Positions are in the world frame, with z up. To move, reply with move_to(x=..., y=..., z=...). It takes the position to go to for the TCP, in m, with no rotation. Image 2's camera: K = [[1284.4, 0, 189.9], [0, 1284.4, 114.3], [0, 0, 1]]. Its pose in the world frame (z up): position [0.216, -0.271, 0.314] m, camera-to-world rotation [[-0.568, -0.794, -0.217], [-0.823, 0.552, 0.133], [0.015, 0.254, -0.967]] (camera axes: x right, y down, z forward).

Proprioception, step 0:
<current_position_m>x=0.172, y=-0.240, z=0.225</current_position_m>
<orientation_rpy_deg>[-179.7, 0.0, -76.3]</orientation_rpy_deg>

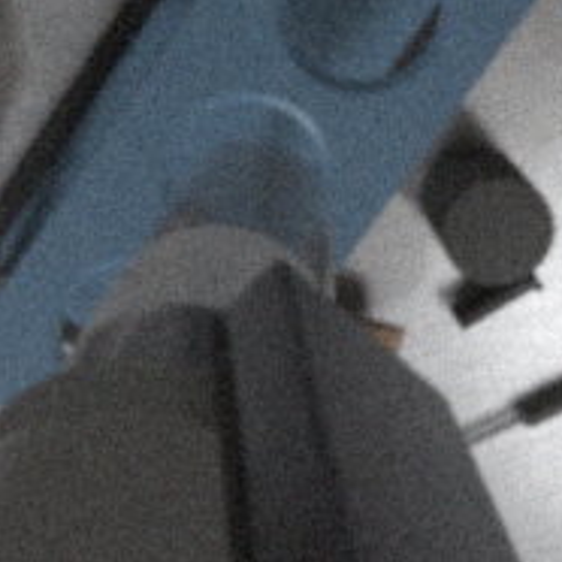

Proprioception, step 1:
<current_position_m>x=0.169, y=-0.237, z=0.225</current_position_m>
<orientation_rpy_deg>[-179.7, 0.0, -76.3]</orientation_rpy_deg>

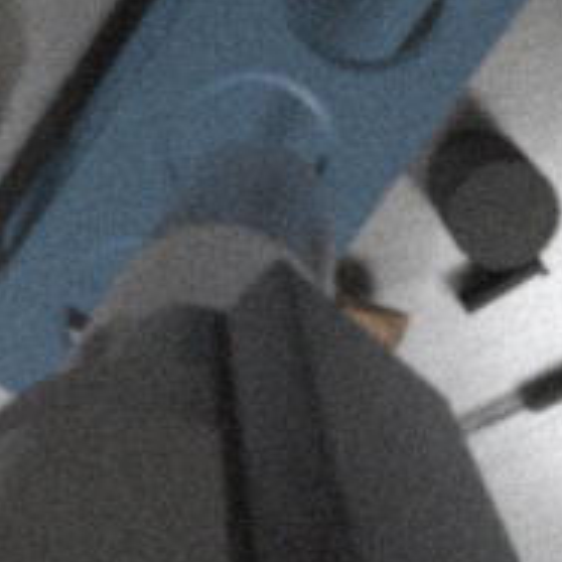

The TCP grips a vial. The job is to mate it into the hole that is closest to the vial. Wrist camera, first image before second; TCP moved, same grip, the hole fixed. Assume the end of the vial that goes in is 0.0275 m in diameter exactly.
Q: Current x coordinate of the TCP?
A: 0.169
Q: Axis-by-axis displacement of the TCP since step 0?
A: x=-0.003, y=0.003, z=0.000
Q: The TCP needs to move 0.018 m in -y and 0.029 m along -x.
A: move_to(x=0.140, y=-0.255, z=0.225)
